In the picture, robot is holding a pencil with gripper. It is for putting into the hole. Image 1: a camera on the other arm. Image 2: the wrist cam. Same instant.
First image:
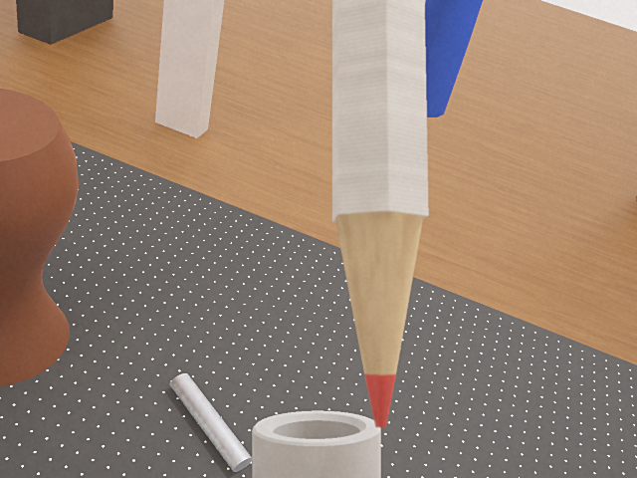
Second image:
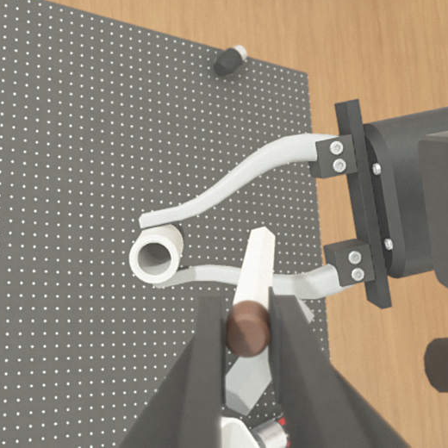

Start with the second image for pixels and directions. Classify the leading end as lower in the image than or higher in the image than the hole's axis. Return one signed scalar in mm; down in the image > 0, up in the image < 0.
-15.4

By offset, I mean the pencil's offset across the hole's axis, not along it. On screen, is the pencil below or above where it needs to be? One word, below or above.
above

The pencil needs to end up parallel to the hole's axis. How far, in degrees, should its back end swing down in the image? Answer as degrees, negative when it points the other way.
-1

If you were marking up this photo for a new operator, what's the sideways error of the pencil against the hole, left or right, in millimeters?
Right, 44.7 mm
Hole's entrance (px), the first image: (316, 425)
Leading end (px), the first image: (380, 427)
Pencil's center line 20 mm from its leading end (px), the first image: (378, 216)
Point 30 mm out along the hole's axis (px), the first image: (316, 242)
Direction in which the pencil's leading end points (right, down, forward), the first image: [0.00, 0.99, -0.13]
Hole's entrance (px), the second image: (154, 259)
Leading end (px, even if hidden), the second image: (263, 229)
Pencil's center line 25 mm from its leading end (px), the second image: (261, 242)
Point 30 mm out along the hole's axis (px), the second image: (145, 277)
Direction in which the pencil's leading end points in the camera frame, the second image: [0.13, -0.17, 0.98]
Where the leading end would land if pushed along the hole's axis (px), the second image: (261, 224)

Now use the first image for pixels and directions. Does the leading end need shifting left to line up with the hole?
Yes

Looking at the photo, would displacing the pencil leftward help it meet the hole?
Yes
